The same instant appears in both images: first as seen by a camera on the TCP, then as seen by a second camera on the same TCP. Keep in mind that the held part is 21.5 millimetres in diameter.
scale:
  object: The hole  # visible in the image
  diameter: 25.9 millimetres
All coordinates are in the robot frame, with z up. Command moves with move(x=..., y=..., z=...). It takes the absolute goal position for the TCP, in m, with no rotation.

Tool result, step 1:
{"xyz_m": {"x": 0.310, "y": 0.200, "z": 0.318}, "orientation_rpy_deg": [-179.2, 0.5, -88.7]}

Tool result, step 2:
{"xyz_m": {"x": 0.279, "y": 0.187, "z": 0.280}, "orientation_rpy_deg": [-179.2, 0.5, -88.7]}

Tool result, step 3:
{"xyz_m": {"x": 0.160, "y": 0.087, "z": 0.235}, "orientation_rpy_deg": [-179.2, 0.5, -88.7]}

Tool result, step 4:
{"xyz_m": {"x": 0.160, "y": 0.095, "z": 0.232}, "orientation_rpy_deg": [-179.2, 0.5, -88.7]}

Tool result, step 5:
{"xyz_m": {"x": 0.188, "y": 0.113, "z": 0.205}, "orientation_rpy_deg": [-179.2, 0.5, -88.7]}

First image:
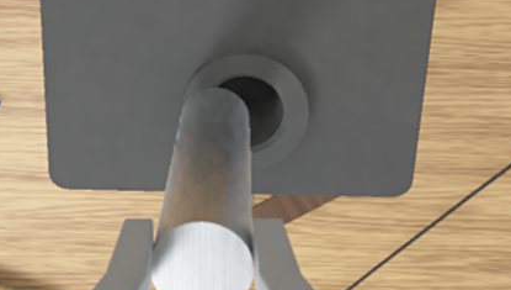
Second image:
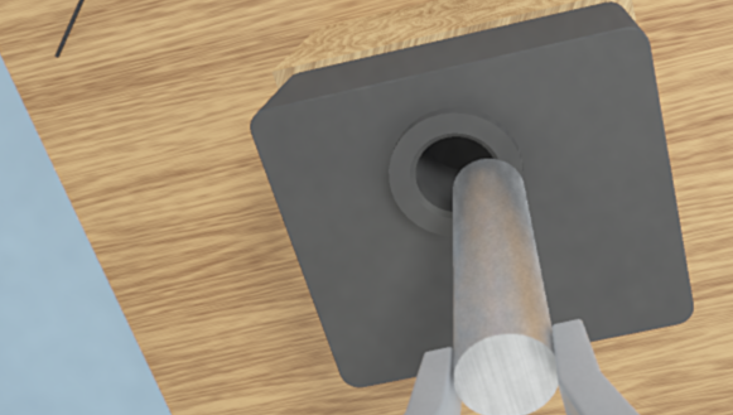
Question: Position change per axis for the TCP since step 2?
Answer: {"x": -0.091, "y": -0.074, "z": -0.075}
